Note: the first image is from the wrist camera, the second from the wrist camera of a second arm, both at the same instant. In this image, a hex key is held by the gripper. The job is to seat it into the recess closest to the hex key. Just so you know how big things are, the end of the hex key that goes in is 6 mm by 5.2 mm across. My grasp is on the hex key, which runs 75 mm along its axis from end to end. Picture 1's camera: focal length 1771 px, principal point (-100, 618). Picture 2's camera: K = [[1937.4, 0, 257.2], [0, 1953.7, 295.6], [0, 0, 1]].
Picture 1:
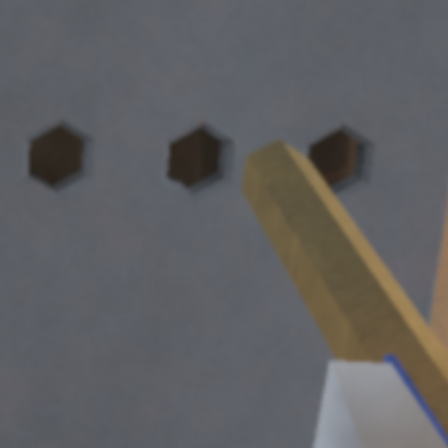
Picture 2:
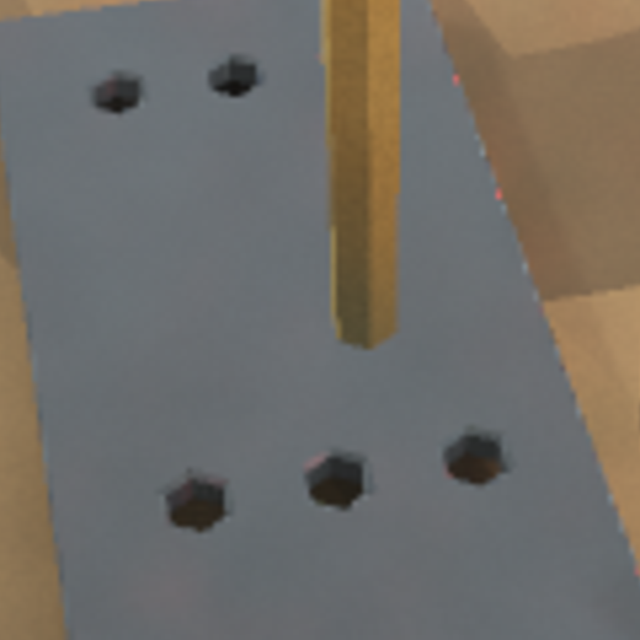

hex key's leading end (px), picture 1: (273, 173)
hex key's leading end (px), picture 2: (364, 325)
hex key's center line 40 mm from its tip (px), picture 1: (381, 342)
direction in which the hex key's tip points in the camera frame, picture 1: [0.01, -0.49, 0.87]
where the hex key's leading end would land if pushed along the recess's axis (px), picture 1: (231, 133)
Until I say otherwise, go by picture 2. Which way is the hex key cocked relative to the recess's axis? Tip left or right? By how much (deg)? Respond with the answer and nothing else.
right, 1 deg
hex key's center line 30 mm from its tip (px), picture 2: (361, 86)
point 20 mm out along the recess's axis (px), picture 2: (337, 339)
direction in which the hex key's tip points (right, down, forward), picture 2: [0.05, 0.61, 0.79]
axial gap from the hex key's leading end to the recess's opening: 18 mm
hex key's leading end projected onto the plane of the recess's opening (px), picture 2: (361, 450)
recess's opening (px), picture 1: (198, 162)
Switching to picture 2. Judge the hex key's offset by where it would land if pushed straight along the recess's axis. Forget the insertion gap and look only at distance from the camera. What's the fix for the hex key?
Move it toward the camera.
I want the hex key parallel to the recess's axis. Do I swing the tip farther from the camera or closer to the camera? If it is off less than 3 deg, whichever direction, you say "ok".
closer
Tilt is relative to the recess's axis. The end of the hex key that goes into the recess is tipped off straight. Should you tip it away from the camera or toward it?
toward
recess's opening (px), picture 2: (337, 478)
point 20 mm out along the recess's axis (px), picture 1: (240, 210)
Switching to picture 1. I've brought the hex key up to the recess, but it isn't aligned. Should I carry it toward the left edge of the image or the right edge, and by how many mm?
The left edge, 3 mm
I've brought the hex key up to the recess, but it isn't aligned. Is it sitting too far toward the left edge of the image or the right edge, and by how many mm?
The right edge, 3 mm
